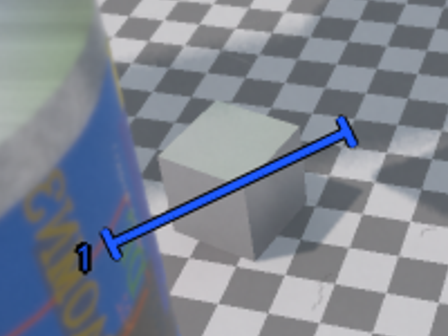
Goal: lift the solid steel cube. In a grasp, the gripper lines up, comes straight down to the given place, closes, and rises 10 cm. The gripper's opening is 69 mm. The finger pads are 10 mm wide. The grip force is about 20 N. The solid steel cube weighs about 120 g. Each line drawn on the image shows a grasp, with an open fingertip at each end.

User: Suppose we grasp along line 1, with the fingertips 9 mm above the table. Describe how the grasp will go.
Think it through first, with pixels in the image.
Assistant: Open fingertips: (111, 244) and (346, 131)
Way in: clear.
The fingers overlap it by 16 mm from their tips.
Width at the pads: 31 mm
Once gripped, the pads press on it head-on.
Weight: about 120 g
Center of mass: (235, 179), 3 mm horizontally from the middle of where it's gripped
The pads can hold that.
Answer: It's held firmly, and lifts cleanly.
